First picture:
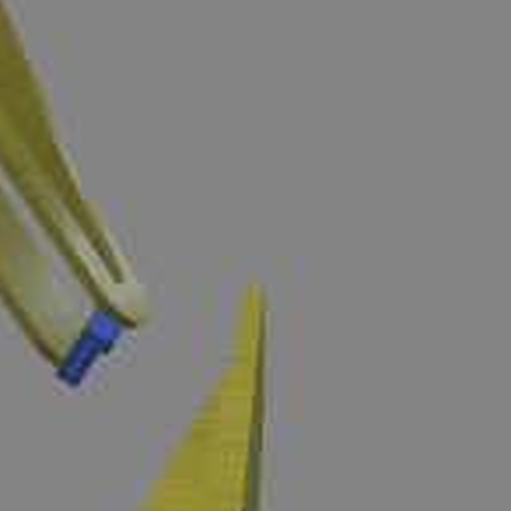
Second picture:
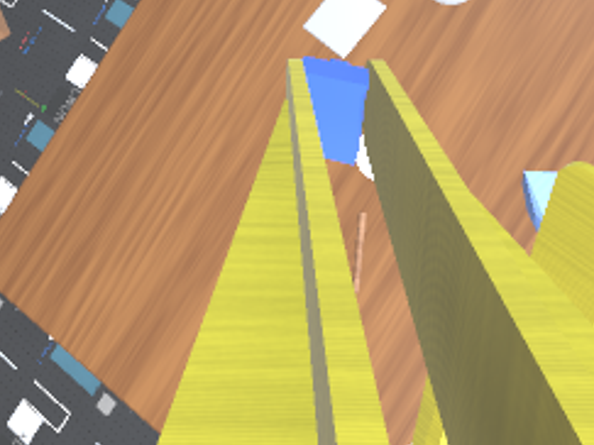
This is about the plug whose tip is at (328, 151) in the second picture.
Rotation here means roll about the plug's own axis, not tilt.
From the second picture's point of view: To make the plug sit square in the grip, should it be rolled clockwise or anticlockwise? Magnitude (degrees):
Anticlockwise, 20 degrees

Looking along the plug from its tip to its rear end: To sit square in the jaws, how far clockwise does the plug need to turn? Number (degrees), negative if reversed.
+20

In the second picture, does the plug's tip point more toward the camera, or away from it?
Away
